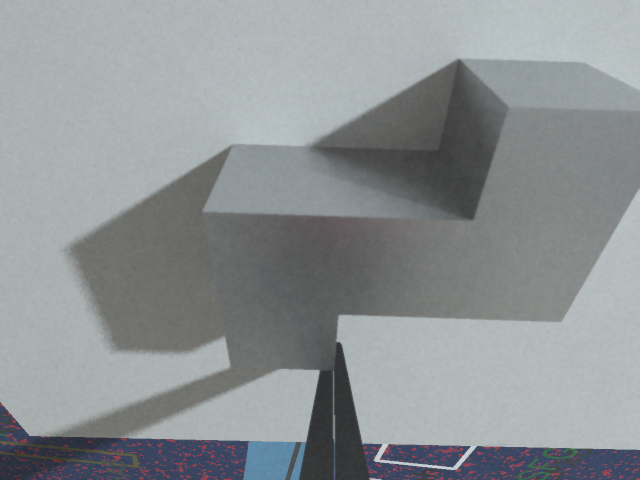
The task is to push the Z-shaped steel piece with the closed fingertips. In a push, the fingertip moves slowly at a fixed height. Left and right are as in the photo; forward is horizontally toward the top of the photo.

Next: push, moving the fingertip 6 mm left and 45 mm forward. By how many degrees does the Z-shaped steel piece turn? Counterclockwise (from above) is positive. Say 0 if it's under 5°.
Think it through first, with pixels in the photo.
The push goes from [333, 346] to [315, 243].
In the photo, it goes mostly up.
The center of mass is at [390, 229]. Projected to the push's height, it's at [385, 204].
The push's line passes left of the center of mass.
Pushing up, left of the center of mass, turns it clockwise.
Answer: -18
